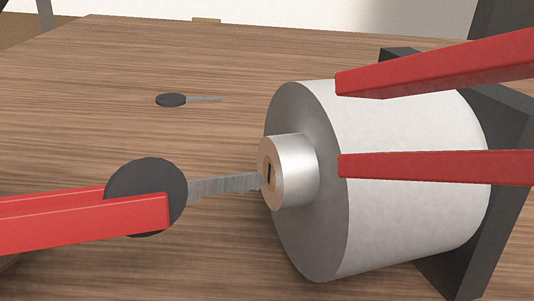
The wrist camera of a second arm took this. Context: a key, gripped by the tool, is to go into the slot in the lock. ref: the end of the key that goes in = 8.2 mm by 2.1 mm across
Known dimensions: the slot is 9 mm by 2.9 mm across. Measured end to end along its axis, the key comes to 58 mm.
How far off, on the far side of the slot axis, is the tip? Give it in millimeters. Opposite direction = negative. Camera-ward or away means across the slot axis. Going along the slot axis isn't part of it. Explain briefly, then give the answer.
Tip at [263, 181], slot at [269, 173]
Gap along the axis ≈ 2.0 mm
Pushed straight in, it lands at [268, 180]
Its miss has a component of 1.7 px further from the camera
Scale that way ≈ 0.85 px/mm
Offset = 1.7 / 0.85 = 2.0 mm
So: 2.0
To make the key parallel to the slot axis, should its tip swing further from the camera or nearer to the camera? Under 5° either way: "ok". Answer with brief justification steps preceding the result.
If it were straight, the key would be seen about 72° from end-on
It's seen about 56° from end-on
Its tail end leans 72 - 56 = 16° nearer to the camera, so its tip points further from the camera
So: Nearer
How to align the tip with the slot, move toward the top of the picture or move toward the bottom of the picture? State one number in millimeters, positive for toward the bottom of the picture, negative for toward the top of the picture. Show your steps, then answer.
Tip at [263, 181], slot at [269, 173]
Gap along the axis ≈ 2.0 mm
Pushed straight in, it lands at [268, 180]
Its miss has a component of 6.8 px toward the bottom of the picture
Scale that way ≈ 2.63 px/mm
Offset = 6.8 / 2.63 = 2.6 mm
So: -2.6
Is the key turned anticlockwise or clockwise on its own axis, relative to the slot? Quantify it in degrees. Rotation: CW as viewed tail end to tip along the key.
Anticlockwise, 7°
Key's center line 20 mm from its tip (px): [217, 188]
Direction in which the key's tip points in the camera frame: [0.82, -0.07, 0.57]
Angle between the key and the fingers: 16°
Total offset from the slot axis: 3.2 mm
